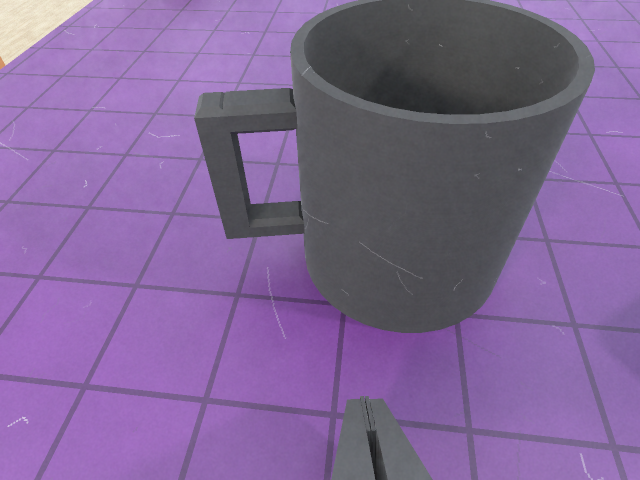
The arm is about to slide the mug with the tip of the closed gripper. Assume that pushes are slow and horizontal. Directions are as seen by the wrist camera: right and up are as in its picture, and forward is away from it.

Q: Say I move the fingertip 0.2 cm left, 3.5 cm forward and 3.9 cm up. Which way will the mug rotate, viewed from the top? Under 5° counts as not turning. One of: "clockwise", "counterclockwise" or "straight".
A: clockwise

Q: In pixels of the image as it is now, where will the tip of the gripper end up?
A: (348, 272)

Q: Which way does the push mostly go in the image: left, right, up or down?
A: up

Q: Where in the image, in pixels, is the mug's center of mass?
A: (393, 184)
